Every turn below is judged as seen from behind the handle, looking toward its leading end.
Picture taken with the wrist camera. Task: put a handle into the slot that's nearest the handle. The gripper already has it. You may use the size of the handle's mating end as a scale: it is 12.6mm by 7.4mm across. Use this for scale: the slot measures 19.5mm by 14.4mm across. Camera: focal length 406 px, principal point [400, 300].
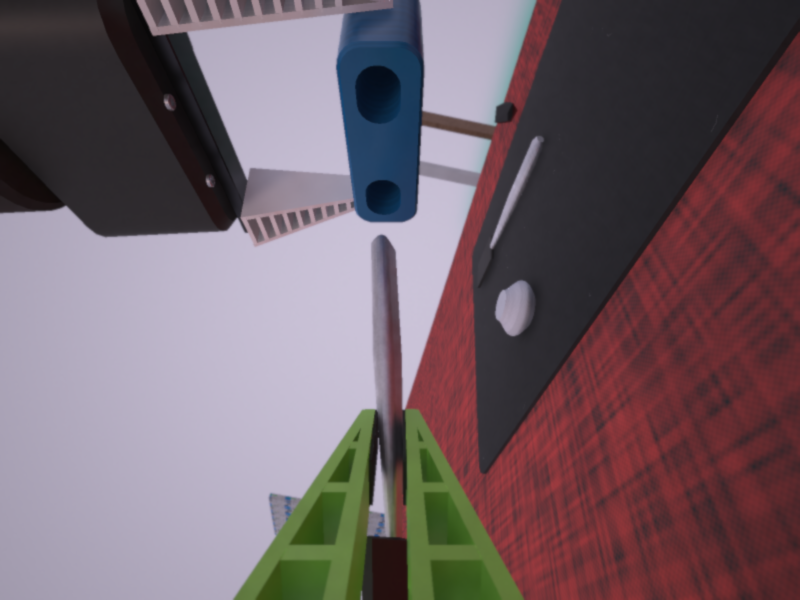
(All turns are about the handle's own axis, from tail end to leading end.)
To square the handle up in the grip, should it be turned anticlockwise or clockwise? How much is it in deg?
Clockwise, 24°

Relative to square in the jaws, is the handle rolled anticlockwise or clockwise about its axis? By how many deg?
Anticlockwise, 24°
